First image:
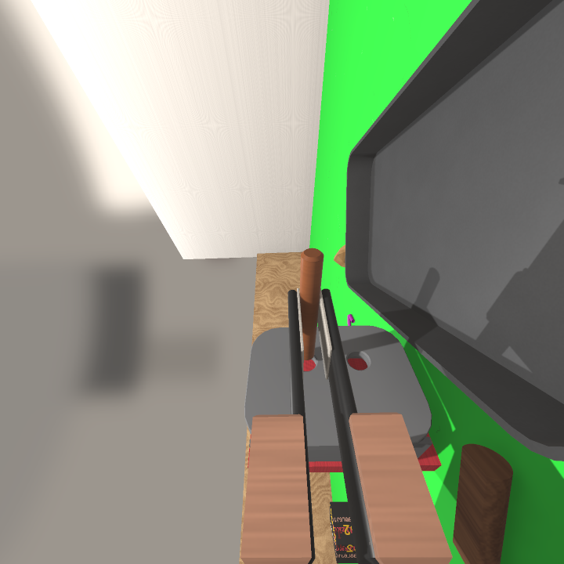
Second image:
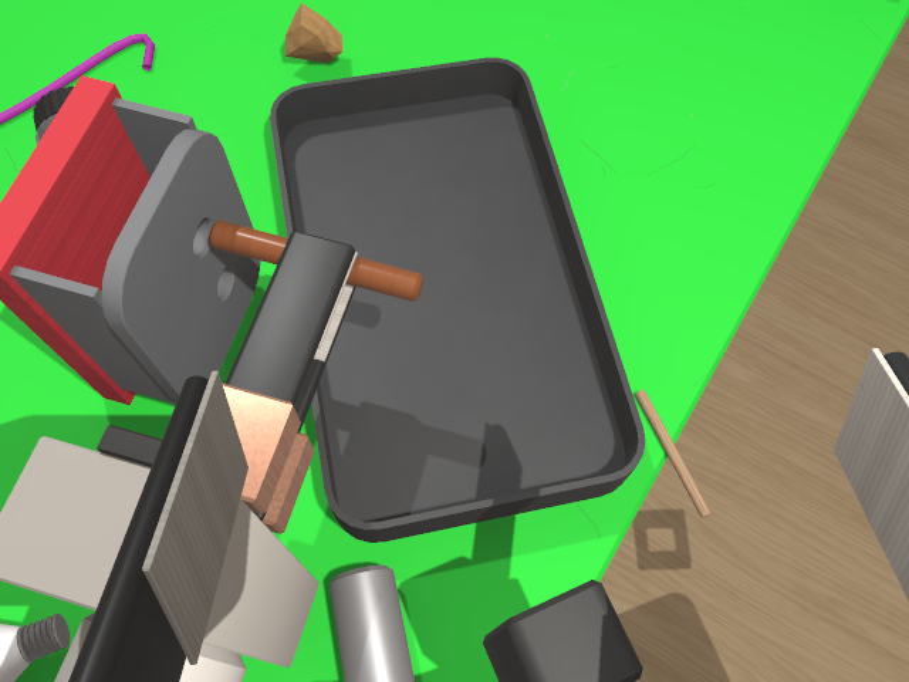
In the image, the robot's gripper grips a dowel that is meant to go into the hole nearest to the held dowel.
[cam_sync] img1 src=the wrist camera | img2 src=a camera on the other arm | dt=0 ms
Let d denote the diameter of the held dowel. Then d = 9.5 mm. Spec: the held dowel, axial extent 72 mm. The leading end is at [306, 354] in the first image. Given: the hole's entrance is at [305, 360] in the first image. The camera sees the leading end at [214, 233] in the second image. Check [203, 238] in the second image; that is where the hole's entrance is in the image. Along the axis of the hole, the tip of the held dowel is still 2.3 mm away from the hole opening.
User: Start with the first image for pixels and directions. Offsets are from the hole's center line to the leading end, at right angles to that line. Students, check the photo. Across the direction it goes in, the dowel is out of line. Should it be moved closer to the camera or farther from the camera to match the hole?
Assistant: Closer
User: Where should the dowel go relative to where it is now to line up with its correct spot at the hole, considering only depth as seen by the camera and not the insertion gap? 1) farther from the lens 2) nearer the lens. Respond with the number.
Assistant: 2
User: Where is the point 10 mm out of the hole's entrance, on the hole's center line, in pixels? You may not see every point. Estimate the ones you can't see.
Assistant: [306, 351]
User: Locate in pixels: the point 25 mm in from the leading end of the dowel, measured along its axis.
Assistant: [307, 327]
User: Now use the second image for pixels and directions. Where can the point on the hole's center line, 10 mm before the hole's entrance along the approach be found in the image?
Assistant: [232, 245]
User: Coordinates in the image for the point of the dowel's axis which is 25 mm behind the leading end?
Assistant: [284, 252]
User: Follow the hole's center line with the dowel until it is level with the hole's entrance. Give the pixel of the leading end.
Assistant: [207, 231]
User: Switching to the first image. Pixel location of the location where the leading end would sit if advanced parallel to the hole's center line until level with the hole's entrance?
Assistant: [306, 356]
